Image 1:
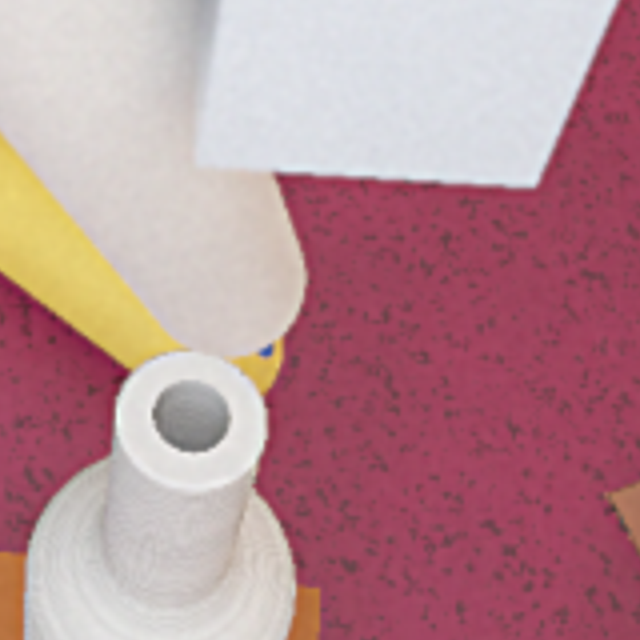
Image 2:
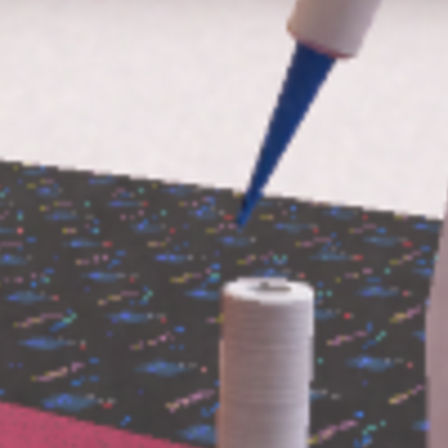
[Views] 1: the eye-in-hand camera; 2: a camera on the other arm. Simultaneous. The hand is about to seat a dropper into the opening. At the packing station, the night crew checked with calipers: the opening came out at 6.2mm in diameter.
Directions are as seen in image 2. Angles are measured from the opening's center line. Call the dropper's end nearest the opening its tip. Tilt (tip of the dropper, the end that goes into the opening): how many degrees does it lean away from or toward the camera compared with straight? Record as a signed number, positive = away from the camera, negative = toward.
4°

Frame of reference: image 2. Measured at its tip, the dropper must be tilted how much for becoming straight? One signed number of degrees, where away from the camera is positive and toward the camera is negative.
-4°

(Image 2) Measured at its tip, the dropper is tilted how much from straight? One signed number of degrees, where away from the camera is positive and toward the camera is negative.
+4°

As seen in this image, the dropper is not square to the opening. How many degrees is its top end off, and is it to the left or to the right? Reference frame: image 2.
21 degrees, to the right

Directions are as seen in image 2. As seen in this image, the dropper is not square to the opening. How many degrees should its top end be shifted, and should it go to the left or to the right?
21 degrees, to the left

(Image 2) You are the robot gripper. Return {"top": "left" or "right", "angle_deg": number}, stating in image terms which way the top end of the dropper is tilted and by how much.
{"top": "right", "angle_deg": 21}

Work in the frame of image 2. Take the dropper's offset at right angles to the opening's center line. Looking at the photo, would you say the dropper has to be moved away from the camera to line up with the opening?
No

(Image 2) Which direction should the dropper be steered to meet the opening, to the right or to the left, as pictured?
It should be steered to the right.
